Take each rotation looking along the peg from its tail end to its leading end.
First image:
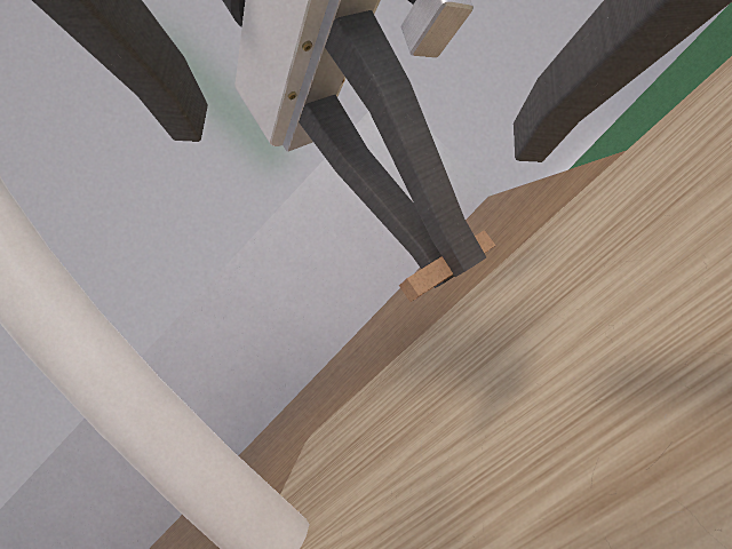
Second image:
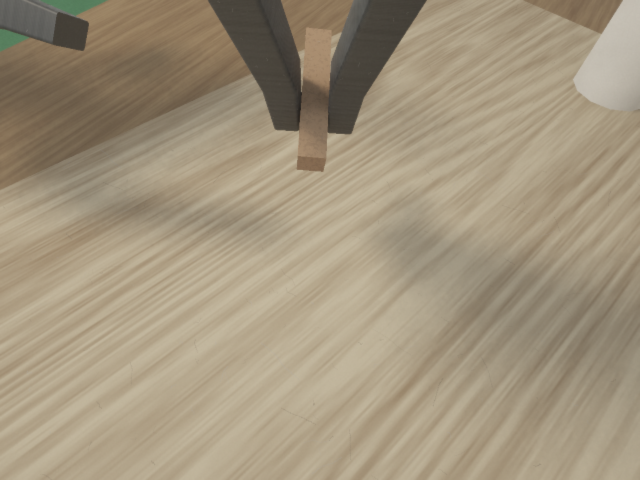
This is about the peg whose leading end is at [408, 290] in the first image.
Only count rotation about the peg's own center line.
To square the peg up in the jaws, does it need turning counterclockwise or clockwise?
counterclockwise
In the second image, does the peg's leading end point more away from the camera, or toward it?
away
